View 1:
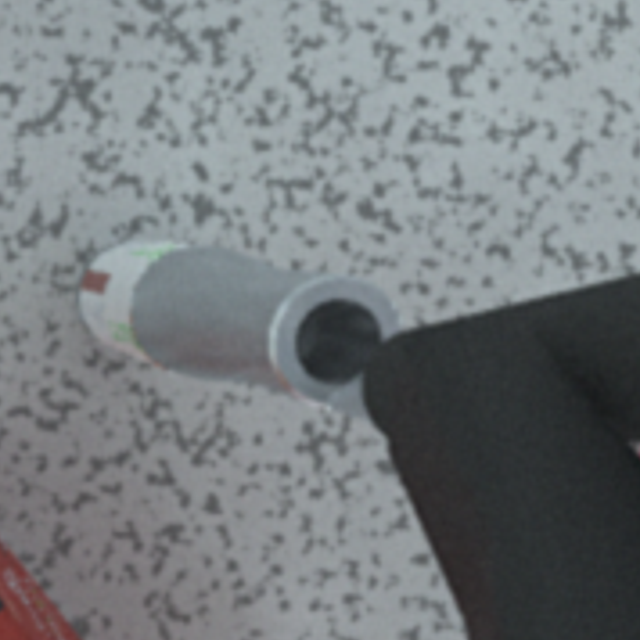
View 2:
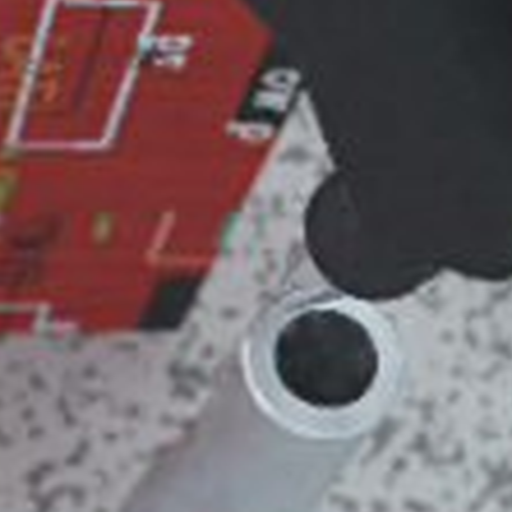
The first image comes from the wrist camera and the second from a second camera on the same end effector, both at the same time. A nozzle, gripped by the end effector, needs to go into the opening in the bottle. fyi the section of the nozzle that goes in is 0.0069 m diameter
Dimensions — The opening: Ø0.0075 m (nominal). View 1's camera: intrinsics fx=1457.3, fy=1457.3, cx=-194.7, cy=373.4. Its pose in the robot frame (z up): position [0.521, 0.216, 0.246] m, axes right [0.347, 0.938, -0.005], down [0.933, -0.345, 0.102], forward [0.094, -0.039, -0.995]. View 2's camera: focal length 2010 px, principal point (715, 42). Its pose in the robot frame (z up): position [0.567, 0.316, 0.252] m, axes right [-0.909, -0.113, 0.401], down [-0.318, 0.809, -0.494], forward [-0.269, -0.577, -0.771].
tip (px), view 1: (335, 402)
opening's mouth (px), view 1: (338, 342)
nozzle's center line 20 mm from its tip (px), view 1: (440, 387)
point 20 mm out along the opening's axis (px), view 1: (438, 364)
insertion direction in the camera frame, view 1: [0.00, -0.10, 0.99]
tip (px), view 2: (274, 306)
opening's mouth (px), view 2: (326, 358)
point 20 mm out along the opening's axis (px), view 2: (406, 239)
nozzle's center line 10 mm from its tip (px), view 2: (328, 265)
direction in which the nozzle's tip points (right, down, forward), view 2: [-0.53, 0.37, 0.76]
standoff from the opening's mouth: 1 mm
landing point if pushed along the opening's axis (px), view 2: (270, 312)
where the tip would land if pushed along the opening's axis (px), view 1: (331, 401)
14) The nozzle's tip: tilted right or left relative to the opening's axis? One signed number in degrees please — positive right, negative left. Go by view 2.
-8
